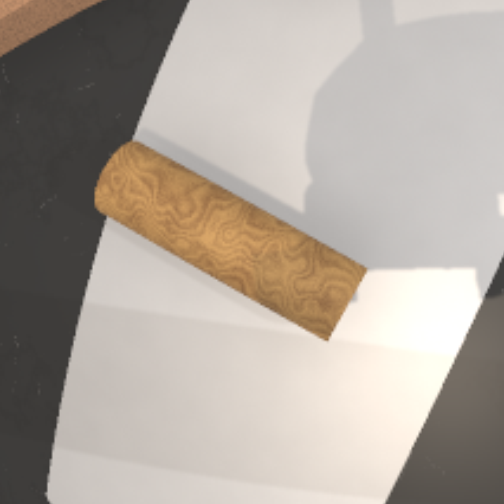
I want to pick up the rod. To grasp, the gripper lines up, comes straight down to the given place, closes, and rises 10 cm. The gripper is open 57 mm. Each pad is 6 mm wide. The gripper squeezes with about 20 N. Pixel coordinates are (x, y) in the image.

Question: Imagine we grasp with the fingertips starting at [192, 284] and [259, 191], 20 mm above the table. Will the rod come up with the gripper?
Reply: Yes.
